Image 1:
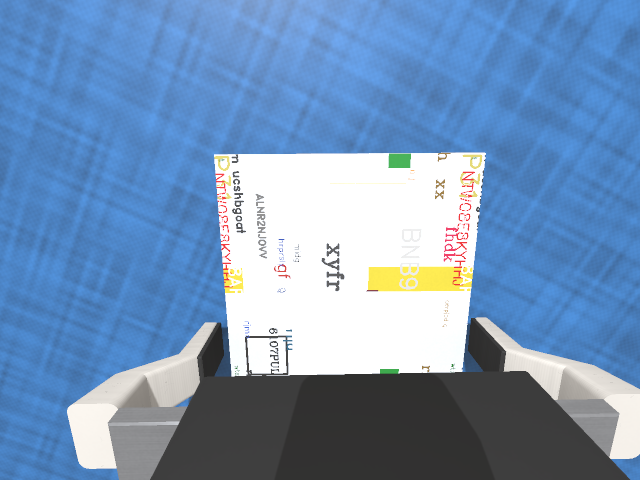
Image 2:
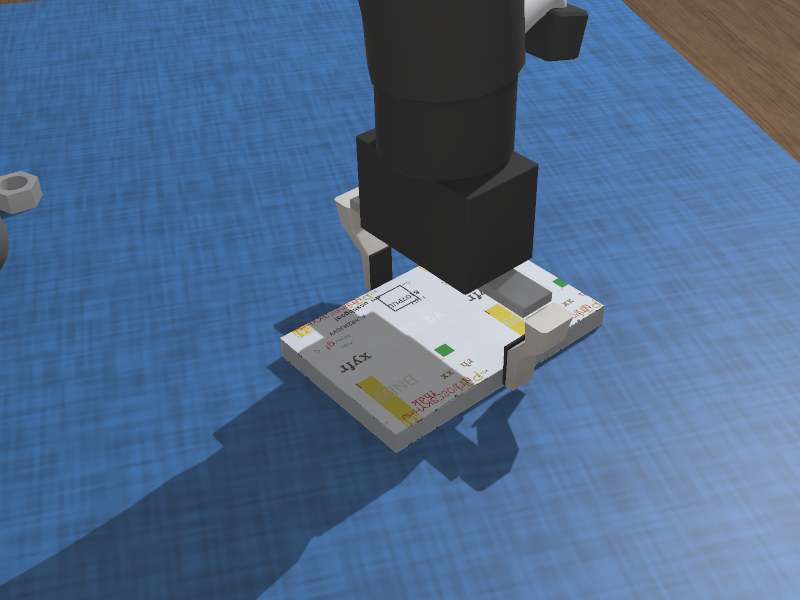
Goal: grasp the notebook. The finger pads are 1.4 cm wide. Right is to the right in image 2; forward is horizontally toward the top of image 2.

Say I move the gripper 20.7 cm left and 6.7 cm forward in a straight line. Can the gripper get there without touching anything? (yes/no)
no
